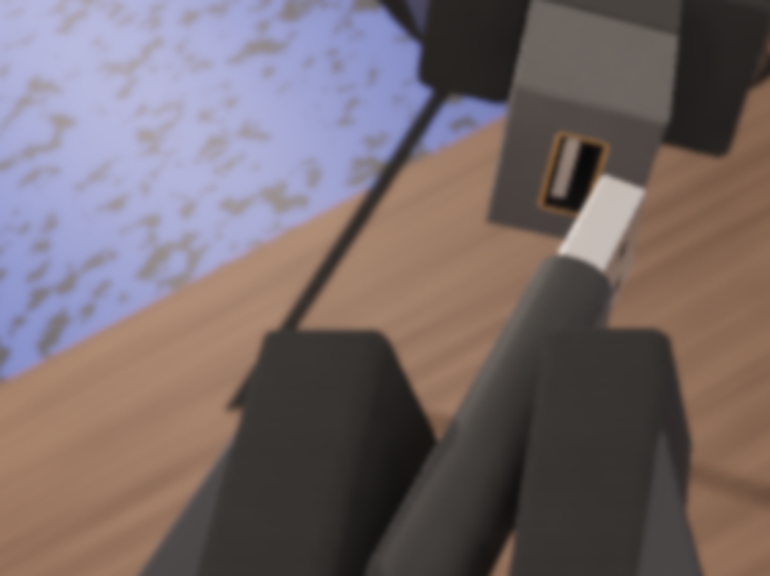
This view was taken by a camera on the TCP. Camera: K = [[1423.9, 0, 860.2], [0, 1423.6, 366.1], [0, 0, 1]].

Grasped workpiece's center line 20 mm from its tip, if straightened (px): (598, 387)
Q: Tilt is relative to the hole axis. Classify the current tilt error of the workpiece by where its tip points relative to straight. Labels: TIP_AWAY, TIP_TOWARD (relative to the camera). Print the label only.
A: TIP_AWAY
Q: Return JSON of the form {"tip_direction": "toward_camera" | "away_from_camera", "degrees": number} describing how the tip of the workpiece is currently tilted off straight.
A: {"tip_direction": "away_from_camera", "degrees": 3.0}
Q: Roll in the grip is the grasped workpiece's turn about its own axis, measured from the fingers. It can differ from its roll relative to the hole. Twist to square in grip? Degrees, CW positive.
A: -14.6°
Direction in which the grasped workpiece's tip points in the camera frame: [0.25, -0.73, 0.63]
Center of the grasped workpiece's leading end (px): (618, 221)
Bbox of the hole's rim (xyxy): [541, 134, 605, 215]
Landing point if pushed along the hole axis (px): (629, 136)
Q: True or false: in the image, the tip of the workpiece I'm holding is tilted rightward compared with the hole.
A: True
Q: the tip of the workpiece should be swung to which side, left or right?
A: left
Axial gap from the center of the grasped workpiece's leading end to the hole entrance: 11.6 mm
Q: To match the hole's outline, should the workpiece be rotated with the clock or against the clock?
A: with
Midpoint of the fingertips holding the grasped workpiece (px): (490, 390)
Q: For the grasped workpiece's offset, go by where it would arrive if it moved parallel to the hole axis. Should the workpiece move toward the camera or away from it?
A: away
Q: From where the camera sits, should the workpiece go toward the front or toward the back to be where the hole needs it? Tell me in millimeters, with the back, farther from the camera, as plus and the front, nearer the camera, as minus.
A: +7.7 mm
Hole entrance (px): (572, 176)
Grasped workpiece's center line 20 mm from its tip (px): (541, 366)
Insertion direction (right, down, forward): [0.00, -0.83, 0.56]
